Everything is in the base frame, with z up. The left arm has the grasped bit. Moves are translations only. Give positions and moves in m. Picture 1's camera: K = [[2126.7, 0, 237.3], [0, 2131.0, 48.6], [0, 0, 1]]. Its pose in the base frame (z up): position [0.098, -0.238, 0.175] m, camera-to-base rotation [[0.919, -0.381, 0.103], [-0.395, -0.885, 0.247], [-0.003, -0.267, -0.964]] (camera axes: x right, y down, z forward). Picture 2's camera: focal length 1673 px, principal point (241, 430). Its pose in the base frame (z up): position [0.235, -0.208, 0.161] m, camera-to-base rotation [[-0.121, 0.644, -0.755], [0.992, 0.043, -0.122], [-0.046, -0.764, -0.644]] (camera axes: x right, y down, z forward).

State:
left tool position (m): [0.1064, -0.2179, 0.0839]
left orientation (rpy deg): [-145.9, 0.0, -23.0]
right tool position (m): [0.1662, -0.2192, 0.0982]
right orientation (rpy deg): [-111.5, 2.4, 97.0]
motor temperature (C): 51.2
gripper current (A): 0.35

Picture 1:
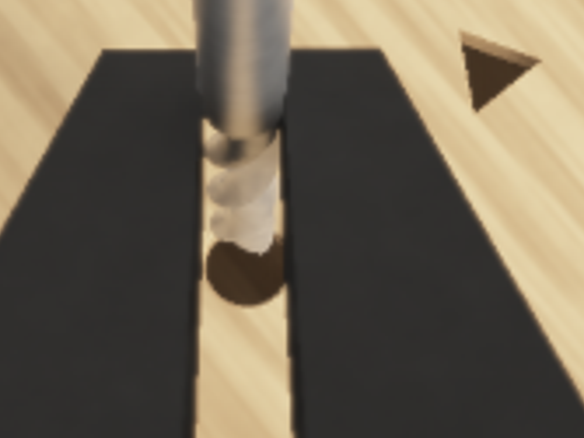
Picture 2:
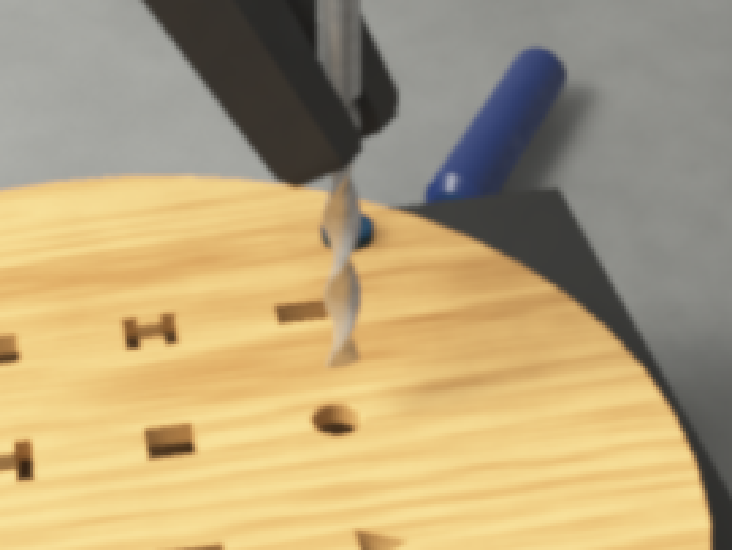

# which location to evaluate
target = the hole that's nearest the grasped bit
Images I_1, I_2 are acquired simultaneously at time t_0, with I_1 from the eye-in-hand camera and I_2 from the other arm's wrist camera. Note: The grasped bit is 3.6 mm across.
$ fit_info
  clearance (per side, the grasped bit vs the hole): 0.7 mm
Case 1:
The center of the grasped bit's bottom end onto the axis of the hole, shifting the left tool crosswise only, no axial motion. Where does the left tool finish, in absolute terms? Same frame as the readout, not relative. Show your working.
Now at [0.1064, -0.2179, 0.0839]
Move by [0.0000, -0.0006, 0.0000]
x: 0.1064 + 0.0000 = 0.1064
y: -0.2179 - 0.0006 = -0.2185
z: 0.0839 + 0.0000 = 0.0839
So: [0.1064, -0.2185, 0.0839]
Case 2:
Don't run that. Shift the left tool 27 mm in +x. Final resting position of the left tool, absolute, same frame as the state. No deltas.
[0.1334, -0.2179, 0.0839]
